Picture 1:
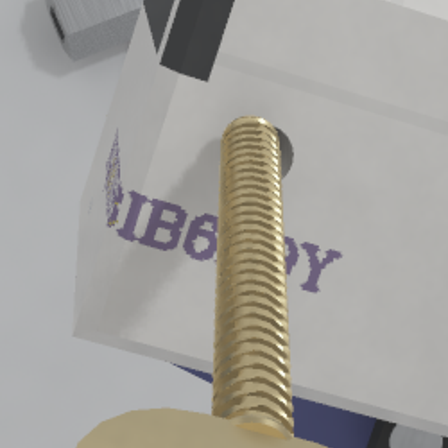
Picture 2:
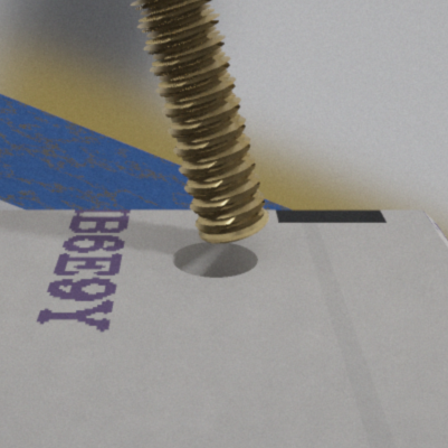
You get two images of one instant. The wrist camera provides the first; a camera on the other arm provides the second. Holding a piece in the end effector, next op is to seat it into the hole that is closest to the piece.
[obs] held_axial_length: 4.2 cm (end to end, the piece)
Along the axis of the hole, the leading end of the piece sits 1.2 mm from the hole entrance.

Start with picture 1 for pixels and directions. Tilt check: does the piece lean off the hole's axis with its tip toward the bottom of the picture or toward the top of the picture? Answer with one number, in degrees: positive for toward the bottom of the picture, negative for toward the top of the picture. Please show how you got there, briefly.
Tip at (250, 140)
30 mm back along its center line: (252, 438)
If it were straight, that would be at (325, 290)
The difference has a component of 154.4 px toward the bottom of the picture
At about 20.82 px/mm, that's 154.4 / 20.82 = 7.4 mm
Its tail end leans asin(7.4 / 30) = 14° that way, so its tip points toward the top of the picture
Answer: -14
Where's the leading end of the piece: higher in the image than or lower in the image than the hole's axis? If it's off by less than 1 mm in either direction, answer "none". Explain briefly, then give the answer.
Tip at (250, 140), hole at (260, 156)
Gap along the axis ≈ 1.2 mm
Pushed straight in, it lands at (248, 136)
Its miss has a component of 20.1 px toward the top of the picture
Scale that way ≈ 14.29 px/mm
Offset = 20.1 / 14.29 = 1.4 mm
Answer: higher
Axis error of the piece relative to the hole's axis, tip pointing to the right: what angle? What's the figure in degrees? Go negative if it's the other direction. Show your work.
Tip at (250, 140)
30 mm back along its center line: (252, 438)
If it were straight, that would be at (325, 290)
The difference has a component of 68.7 px to the left
At about 21.83 px/mm, that's 68.7 / 21.83 = 3.1 mm
Its tail end leans asin(3.1 / 30) = 6° that way, so its tip points to the right
Answer: +6
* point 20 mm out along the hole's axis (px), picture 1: (306, 244)
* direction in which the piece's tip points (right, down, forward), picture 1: [0.00, -0.41, 0.91]
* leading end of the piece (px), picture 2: (234, 229)
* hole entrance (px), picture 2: (215, 258)
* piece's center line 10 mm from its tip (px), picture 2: (183, 39)
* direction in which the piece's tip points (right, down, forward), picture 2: [0.27, 0.85, 0.45]
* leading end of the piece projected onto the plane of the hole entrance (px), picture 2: (234, 249)
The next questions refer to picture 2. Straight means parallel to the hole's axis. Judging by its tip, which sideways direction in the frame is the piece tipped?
Right
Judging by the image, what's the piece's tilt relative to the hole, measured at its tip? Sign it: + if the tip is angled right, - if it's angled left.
16°
